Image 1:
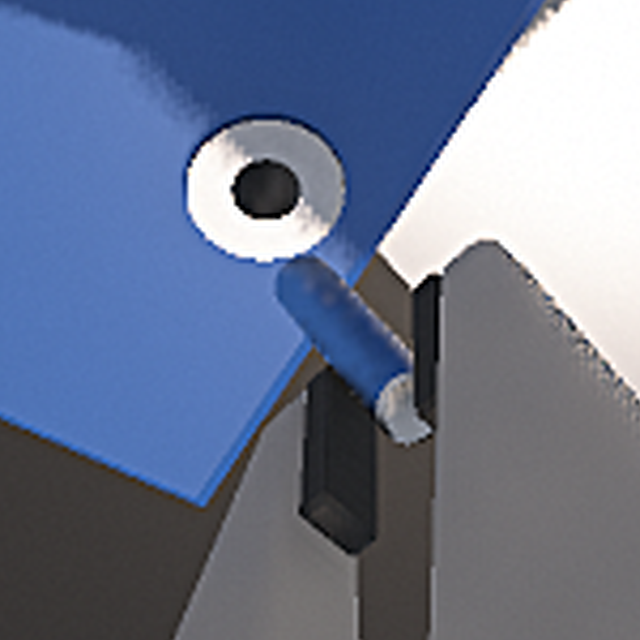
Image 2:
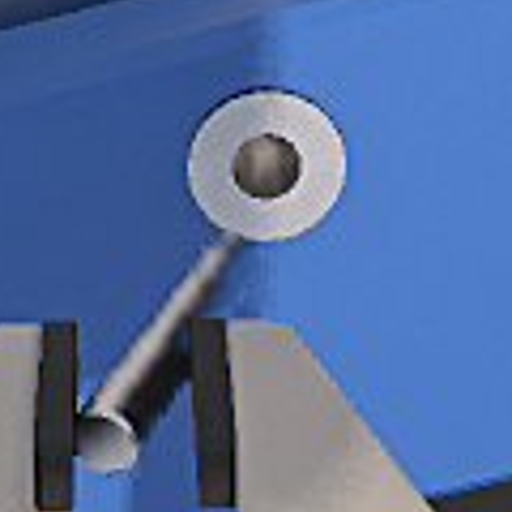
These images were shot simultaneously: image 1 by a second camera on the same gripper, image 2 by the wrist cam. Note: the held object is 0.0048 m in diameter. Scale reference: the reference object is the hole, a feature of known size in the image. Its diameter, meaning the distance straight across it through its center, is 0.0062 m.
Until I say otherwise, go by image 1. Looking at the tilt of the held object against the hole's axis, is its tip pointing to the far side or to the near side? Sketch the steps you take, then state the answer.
Tip at (303,283)
20 mm back along its center line: (373,363)
If it were straight, that would be at (307,436)
The difference has a component of 61.8 px to the near side
At about 12.2 px/mm, that's 61.8 / 12.2 = 5.1 mm
Its back end leans asin(5.1 / 20) = 15° that way, so its tip points to the far side
Answer: Far side
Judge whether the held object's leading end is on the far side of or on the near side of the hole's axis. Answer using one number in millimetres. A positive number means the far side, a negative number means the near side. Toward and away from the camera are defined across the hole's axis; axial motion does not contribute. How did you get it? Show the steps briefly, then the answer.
Image 1: tip at (303,283), hole at (266,190)
Image 2: tip at (233,258), hole at (266,167)
Let g be the gap along the axis, d the offset away from image 1's camera, and s the offset to the right in image 1
s ≈ 3.1 mm
In image 1 it looks 7.2 mm out along the axis: 0.48 g + 0.88 d - 0.02 s = 7.2
In image 2 it looks 6.5 mm out along the axis: 0.37 g - 0.51 d - 0.77 s = 6.5
Solving: g = 20.2 mm, d = -2.8 mm
Answer: -2.8
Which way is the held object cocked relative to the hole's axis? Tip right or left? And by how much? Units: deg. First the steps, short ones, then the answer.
Tip at (303,283)
20 mm back along its center line: (373,363)
If it were straight, that would be at (307,436)
The difference has a component of 66.7 px right
At about 14.53 px/mm, that's 66.7 / 14.53 = 4.6 mm
Its back end leans asin(4.6 / 20) = 13° that way, so its tip points left
Answer: 13° left
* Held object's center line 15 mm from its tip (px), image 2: (172,344)
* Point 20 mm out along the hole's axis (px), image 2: (285,262)
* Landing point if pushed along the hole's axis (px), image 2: (220,163)
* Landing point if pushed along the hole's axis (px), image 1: (301,163)
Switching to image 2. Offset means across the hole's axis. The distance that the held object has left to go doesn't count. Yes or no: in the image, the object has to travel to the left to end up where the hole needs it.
No
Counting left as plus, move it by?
-4.0 mm
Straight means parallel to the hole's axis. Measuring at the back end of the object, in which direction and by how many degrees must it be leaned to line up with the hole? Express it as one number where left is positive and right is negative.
-20°
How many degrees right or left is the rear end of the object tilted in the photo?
20° left.
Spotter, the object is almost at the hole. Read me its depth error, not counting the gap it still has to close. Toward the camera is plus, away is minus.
+1.0 mm
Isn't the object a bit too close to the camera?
Yes
